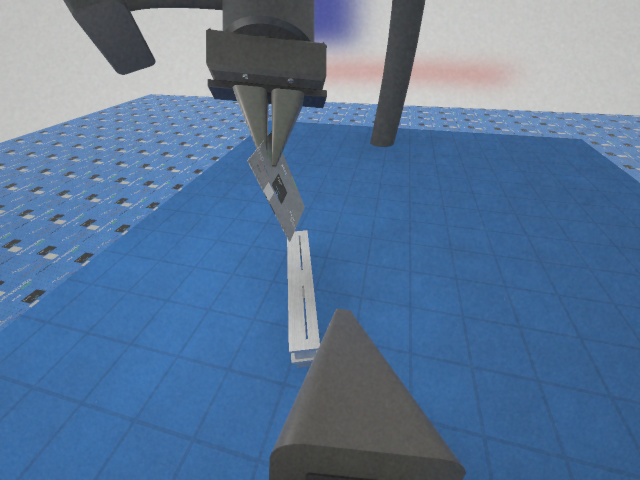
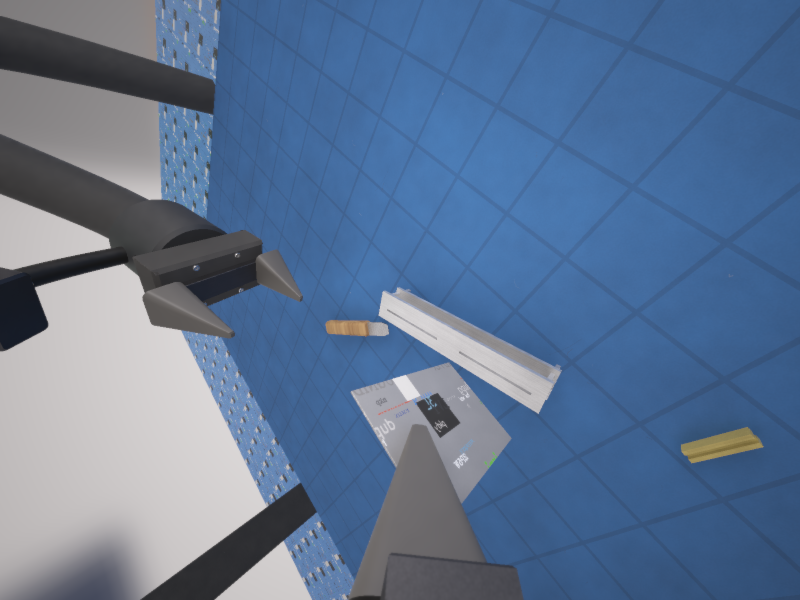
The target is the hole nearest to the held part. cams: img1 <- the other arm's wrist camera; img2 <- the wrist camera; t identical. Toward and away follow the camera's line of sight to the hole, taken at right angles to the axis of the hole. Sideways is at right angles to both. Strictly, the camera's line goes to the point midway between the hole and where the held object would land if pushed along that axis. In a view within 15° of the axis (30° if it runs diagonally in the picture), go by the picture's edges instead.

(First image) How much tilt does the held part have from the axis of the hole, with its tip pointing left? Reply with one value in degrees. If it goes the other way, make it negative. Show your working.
Tip at (297, 223)
50 mm back along its center line: (278, 181)
If it were straight, that would be at (293, 179)
The difference has a component of 14.7 px left
At about 1.12 px/mm, that's 14.7 / 1.12 = 13.1 mm
Its rear end leans asin(13.1 / 50) = 15° that way, so its tip points right
Answer: -15

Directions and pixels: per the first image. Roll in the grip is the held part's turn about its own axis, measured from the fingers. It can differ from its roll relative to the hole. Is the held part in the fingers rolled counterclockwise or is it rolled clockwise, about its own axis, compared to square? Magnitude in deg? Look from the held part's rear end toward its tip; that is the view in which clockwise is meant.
Clockwise, 20°

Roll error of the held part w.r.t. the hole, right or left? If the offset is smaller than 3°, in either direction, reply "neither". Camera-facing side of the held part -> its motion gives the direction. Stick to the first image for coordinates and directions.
Left

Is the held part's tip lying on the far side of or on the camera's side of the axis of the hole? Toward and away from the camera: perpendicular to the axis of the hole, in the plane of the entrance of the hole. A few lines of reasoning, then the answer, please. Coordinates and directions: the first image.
The first image: tip at (297, 223), hole at (300, 251)
The second image: tip at (477, 398), hole at (492, 371)
Let g be the gap along the axis, d the offset away from the first image's camera, and s the offset to the right in the first image
s ≈ 0.0 mm
In the first image it looks 28.7 mm out along the axis: 0.73 g + 0.68 d = 28.7
In the second image it looks 5.3 mm across the axis (down is positive): 0.93 d + 0.37 s = 5.3
Solving: g = 34.0 mm, d = 5.7 mm
Answer: Far side
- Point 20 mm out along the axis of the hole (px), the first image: (299, 237)
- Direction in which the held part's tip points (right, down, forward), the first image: [0.28, 0.70, 0.66]
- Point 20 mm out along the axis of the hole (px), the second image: (479, 383)
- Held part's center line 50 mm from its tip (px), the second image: (437, 423)
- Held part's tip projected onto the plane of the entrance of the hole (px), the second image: (500, 375)
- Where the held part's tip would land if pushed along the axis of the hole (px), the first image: (300, 248)

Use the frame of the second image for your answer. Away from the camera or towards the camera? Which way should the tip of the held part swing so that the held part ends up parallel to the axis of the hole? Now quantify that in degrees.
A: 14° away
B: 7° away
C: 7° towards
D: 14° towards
D

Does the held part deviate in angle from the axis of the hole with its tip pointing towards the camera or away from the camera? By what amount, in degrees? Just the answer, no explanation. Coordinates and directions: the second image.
Away, 14°

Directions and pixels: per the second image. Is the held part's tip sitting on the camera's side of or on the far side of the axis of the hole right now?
Camera's side
